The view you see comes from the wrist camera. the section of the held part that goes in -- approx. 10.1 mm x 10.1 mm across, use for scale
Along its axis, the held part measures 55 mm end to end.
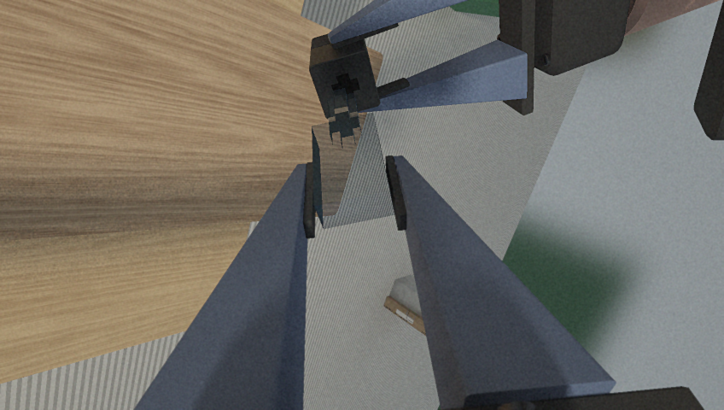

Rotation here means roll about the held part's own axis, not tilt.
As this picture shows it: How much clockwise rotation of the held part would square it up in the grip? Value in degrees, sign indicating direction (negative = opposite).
8
